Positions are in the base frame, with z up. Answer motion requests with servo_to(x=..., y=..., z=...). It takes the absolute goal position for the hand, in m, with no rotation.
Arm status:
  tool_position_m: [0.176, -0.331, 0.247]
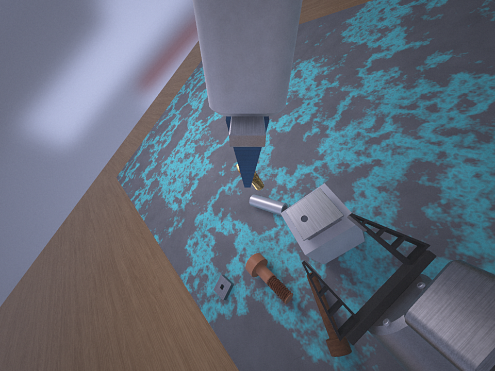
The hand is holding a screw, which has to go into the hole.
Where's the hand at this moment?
[0.176, -0.331, 0.247]
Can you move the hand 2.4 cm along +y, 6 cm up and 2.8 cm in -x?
servo_to(x=0.148, y=-0.307, z=0.307)
